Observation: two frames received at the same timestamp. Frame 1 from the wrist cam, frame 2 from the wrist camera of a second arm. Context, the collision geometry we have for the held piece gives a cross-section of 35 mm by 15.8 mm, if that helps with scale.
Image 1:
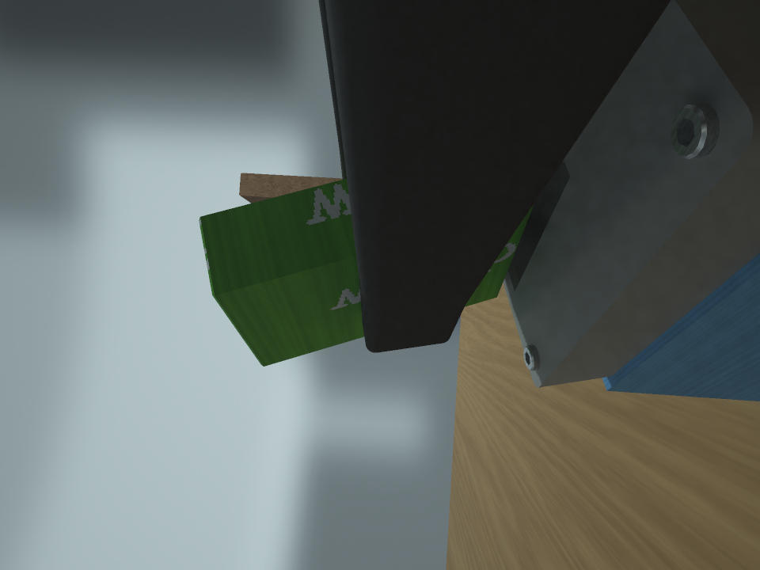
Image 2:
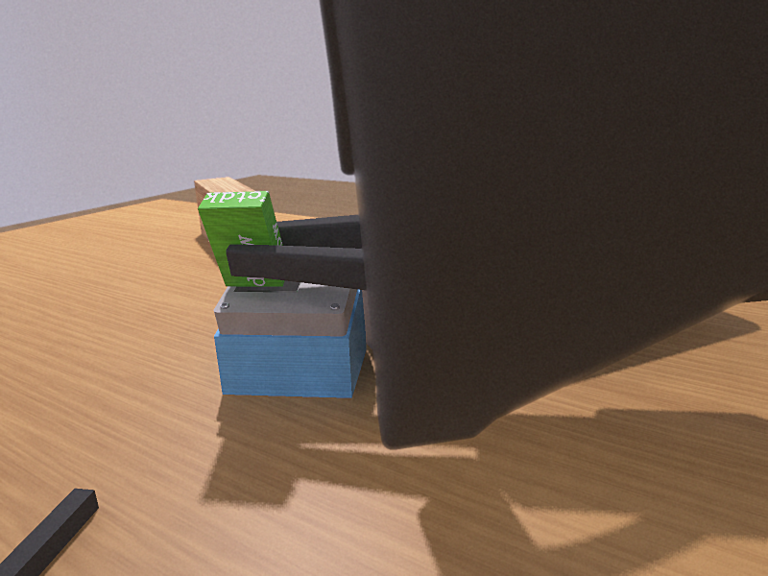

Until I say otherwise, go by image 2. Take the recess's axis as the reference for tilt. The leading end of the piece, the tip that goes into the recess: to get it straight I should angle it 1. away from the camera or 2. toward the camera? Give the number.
2

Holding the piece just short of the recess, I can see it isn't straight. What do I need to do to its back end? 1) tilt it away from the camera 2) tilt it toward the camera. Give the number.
1

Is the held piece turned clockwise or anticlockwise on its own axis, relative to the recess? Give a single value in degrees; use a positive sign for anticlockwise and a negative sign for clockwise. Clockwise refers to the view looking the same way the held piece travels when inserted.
-0.9

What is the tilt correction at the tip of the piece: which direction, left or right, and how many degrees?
Left, 4.5°

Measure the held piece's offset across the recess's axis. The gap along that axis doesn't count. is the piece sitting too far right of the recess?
no

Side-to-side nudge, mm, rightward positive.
6.2 mm
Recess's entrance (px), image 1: (523, 203)
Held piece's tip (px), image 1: (498, 226)
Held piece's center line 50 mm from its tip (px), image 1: (260, 293)
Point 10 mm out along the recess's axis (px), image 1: (473, 209)
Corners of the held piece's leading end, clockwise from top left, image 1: (498, 142), (533, 205), (498, 294), (473, 241)
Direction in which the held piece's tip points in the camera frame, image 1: [0.96, -0.27, 0.11]
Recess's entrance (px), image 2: (269, 283)
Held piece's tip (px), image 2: (257, 278)
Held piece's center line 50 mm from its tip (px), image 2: (235, 207)
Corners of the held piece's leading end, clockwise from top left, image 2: (234, 270), (288, 270), (282, 286), (226, 286)
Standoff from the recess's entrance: 3.9 mm
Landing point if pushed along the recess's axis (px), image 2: (258, 283)
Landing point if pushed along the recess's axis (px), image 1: (516, 224)

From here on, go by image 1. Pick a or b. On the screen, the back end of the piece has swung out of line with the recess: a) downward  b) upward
a

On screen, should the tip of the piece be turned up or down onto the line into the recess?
down

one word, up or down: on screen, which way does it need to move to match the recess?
up

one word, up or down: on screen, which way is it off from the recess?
down
